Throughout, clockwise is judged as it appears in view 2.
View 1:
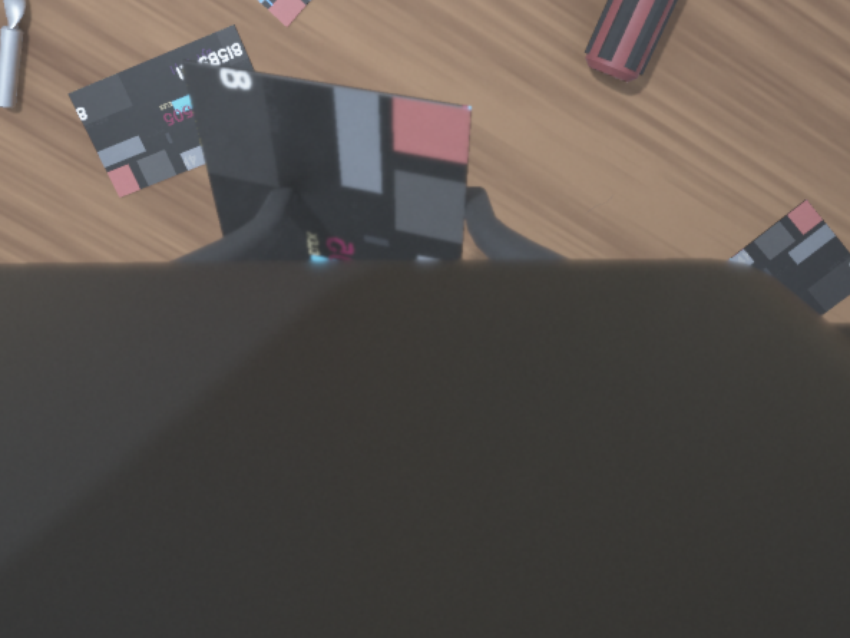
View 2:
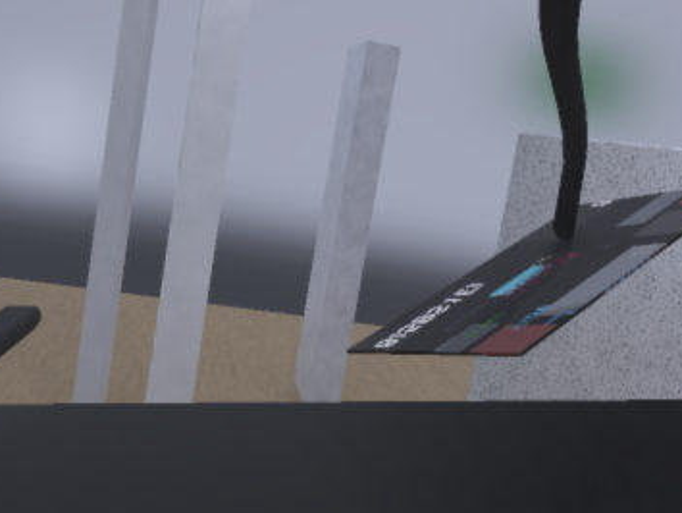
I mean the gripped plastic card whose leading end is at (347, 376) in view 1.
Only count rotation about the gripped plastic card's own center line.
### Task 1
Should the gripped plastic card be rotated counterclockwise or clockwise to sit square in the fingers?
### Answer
clockwise
